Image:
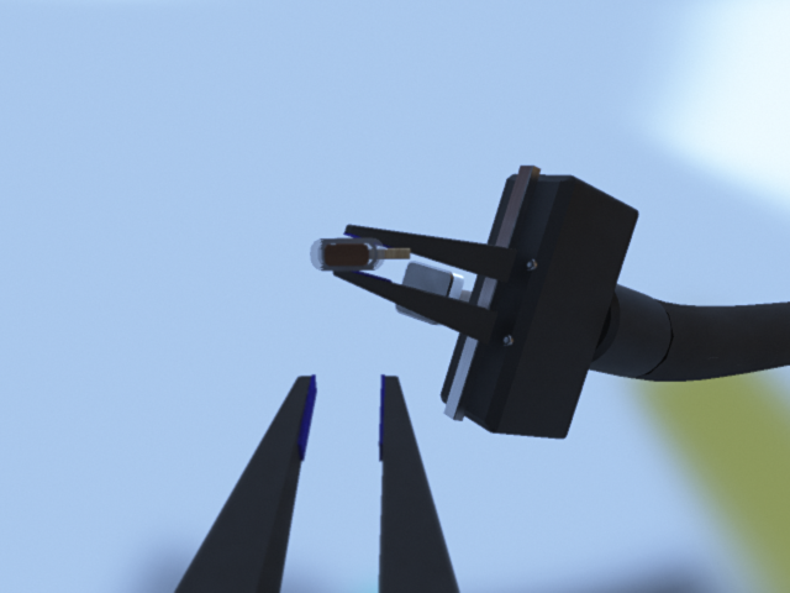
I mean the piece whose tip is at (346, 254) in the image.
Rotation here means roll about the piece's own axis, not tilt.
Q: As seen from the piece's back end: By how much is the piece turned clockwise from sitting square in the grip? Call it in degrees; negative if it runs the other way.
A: 17.1

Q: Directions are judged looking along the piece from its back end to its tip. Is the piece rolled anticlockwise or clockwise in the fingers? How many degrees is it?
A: 17.1° clockwise
